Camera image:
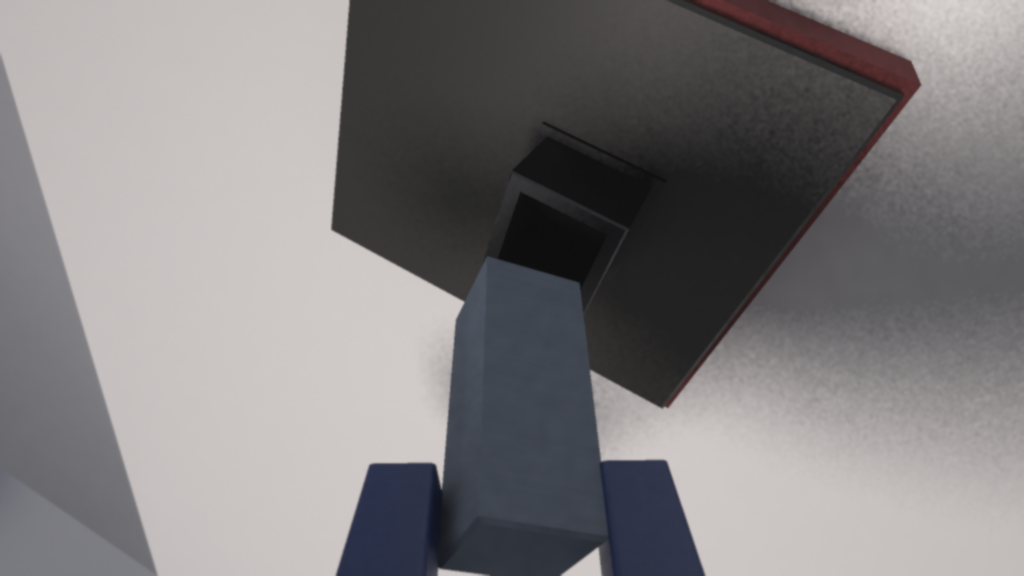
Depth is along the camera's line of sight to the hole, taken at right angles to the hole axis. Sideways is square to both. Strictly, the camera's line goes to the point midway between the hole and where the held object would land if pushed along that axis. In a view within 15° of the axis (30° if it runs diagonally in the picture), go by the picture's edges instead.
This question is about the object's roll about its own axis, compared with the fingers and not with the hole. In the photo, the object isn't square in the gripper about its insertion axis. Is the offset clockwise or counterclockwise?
Clockwise
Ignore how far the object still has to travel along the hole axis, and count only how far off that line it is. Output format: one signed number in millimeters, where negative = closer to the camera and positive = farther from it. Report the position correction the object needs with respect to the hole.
-2.5
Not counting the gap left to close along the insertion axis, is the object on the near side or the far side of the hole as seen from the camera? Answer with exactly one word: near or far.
far
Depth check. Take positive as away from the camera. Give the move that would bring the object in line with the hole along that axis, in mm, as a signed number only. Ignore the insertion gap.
-2.5
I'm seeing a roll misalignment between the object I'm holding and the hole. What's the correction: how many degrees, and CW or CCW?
7° CCW
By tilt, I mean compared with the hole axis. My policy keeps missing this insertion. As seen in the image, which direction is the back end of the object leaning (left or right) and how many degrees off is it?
Right, 26 degrees
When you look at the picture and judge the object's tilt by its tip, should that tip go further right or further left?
The tip should go further right.
